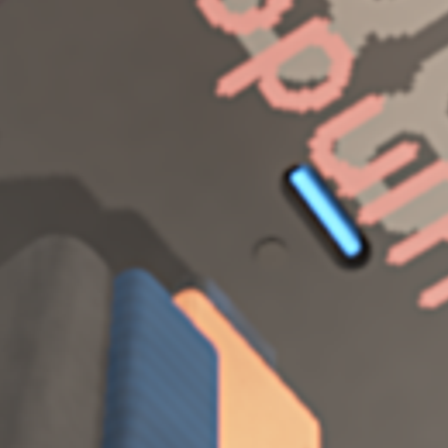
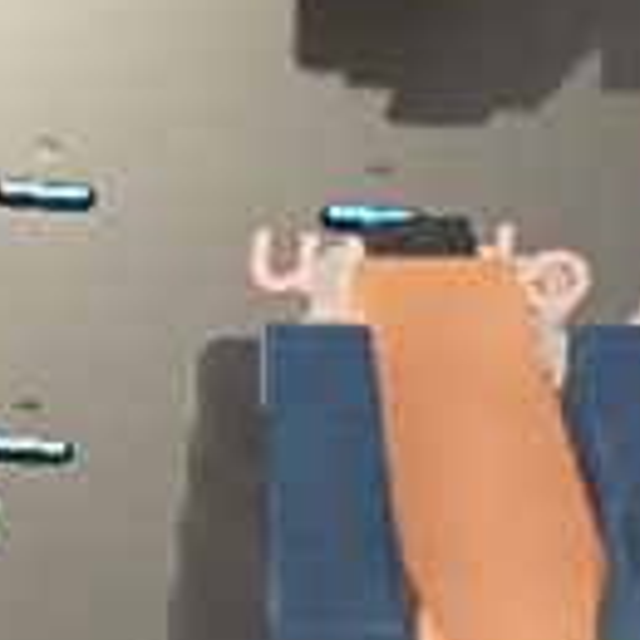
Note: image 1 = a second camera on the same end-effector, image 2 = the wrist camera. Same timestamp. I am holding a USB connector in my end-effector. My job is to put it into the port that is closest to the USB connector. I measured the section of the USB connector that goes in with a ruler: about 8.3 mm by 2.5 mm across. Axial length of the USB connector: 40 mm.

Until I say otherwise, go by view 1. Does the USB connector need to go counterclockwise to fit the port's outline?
No

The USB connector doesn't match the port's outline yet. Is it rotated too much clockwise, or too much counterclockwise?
It's rotated too much counterclockwise.

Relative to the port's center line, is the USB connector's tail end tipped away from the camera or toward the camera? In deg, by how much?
toward, 0.9°

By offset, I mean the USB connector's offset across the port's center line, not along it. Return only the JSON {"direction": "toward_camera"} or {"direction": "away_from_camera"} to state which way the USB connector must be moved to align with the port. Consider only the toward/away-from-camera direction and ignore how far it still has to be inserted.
{"direction": "toward_camera"}

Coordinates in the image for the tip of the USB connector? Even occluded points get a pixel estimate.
(225, 323)

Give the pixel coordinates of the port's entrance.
(326, 218)

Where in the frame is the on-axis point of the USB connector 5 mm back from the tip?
(222, 363)

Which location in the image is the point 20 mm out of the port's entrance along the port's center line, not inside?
(341, 376)

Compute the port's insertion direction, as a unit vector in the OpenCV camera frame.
[0.03, -0.52, 0.85]

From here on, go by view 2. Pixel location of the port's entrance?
(372, 220)

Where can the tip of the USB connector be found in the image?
(417, 228)

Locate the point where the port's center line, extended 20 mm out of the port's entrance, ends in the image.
(394, 397)

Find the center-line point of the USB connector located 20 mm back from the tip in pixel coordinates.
(459, 416)

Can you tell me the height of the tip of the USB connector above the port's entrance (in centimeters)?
0.96 cm

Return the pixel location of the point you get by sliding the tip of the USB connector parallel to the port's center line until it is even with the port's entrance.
(404, 153)

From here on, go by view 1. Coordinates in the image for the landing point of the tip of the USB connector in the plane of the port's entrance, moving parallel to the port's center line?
(224, 251)
